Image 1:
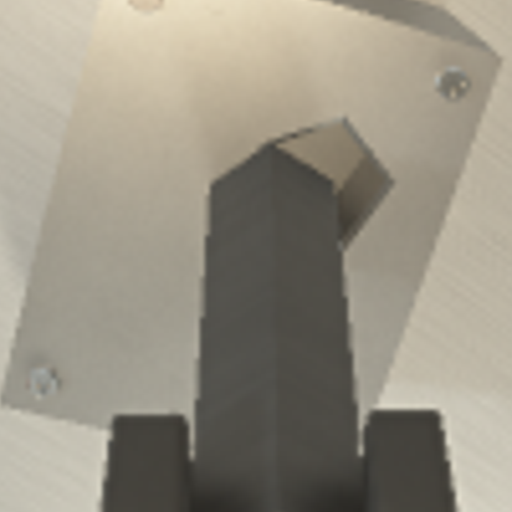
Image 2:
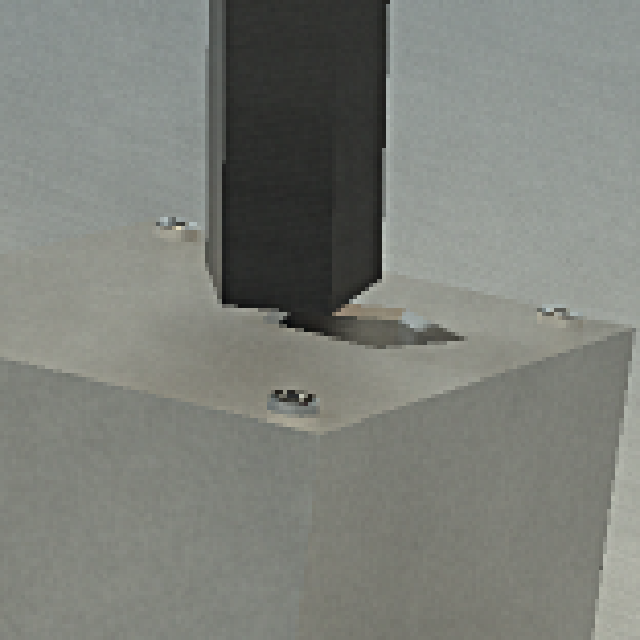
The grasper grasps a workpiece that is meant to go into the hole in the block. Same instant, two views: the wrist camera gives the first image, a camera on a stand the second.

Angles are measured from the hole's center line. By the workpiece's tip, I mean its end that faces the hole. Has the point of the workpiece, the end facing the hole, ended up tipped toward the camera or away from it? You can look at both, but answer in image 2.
Away from it

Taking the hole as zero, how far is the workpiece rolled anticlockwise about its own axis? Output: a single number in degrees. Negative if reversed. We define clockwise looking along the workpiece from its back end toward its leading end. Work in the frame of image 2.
18

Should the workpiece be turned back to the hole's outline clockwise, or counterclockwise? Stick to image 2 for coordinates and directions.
clockwise

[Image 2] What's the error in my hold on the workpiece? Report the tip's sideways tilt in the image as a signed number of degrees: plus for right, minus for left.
5°

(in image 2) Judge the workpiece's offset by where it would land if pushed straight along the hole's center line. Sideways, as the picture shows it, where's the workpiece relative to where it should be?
Too far left

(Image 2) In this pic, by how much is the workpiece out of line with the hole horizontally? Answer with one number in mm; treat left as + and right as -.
+6.9 mm
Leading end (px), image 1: (272, 200)
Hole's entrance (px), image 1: (321, 185)
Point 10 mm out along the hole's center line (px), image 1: (329, 206)
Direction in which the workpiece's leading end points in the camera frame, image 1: [0.00, -0.65, 0.76]
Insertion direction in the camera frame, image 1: [-0.06, -0.49, 0.87]
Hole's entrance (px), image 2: (358, 322)
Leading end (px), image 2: (288, 282)
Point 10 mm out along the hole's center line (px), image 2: (371, 217)
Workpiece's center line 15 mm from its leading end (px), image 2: (291, 128)
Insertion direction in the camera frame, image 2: [-0.14, 0.94, 0.32]
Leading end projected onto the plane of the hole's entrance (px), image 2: (284, 313)
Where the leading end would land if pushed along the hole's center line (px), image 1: (270, 194)

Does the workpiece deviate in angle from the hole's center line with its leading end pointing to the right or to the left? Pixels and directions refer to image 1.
Right
